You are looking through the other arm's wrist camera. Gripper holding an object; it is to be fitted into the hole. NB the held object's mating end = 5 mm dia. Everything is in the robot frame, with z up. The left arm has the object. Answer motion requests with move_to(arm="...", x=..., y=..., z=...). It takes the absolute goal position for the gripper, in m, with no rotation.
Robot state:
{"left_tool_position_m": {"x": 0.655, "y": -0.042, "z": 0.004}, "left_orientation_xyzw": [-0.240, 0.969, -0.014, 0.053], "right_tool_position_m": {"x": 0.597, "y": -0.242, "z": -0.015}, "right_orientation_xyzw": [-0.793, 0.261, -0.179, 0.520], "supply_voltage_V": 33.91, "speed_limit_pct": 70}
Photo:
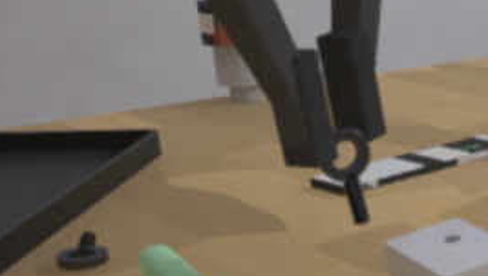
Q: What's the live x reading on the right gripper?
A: 0.597 m
